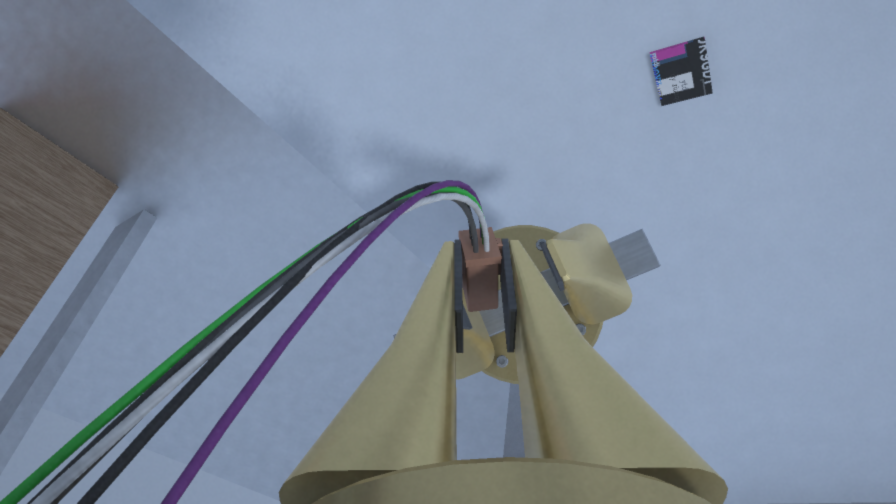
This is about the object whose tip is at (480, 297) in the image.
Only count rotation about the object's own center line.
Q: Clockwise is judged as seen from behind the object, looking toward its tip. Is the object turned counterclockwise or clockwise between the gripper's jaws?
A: counterclockwise
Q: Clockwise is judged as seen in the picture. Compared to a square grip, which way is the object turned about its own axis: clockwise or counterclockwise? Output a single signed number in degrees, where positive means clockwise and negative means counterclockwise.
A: -8
